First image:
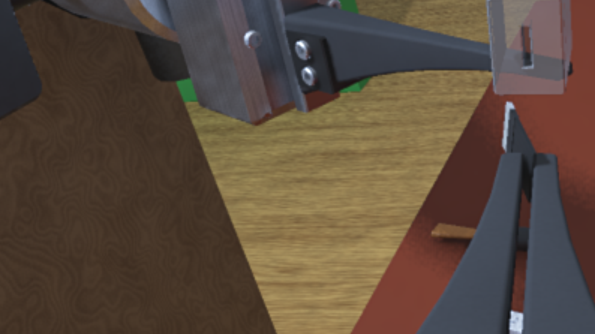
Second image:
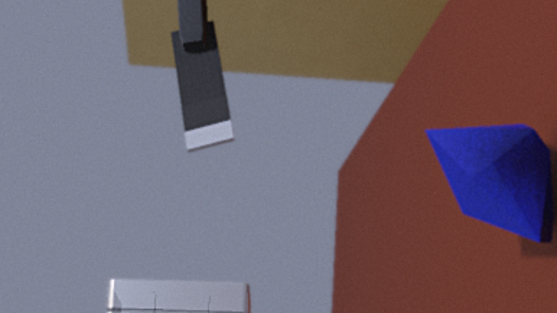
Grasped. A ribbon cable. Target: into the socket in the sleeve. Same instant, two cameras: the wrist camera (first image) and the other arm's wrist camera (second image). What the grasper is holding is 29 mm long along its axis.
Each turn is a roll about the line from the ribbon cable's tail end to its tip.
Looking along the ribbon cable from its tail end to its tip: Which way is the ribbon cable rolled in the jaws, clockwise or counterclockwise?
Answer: Clockwise
